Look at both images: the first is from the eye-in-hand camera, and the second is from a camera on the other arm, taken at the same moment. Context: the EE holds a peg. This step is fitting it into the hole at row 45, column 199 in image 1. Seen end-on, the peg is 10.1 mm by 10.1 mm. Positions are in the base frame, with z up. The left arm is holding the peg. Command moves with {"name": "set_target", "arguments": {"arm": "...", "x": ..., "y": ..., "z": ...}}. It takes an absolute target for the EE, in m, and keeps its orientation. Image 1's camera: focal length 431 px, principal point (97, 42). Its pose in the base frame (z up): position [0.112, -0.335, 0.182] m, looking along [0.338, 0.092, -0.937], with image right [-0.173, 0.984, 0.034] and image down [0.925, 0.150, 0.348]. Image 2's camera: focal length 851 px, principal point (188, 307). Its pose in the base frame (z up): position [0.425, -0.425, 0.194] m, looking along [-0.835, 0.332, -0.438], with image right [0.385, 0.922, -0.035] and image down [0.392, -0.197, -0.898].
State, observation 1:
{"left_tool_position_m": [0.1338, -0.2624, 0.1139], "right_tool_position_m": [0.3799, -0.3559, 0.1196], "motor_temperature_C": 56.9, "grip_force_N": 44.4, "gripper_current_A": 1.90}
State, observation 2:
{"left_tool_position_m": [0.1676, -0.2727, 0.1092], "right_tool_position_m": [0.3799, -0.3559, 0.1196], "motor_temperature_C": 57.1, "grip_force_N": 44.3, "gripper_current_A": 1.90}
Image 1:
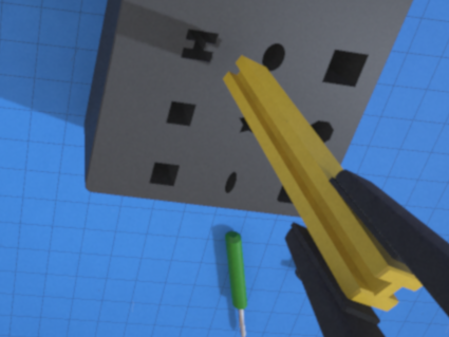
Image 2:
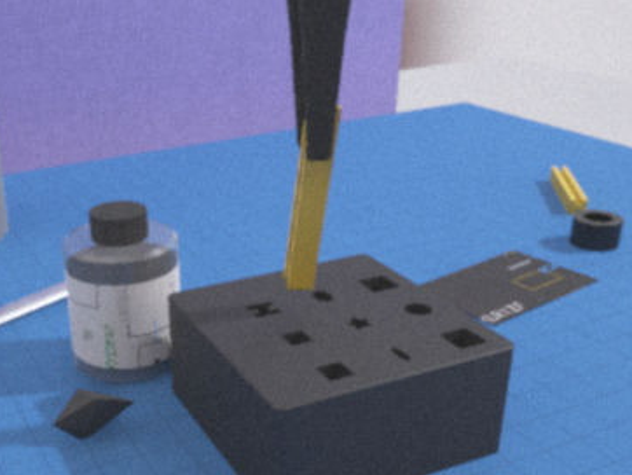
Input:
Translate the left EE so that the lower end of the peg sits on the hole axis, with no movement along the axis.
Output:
{"name": "set_target", "arguments": {"arm": "left", "x": 0.1642, "y": -0.2860, "z": 0.1092}}
